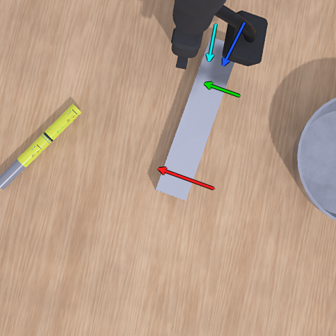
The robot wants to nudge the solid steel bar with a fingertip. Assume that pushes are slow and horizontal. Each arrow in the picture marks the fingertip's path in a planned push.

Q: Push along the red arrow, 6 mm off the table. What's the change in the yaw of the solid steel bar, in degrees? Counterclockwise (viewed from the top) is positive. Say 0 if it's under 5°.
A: -25
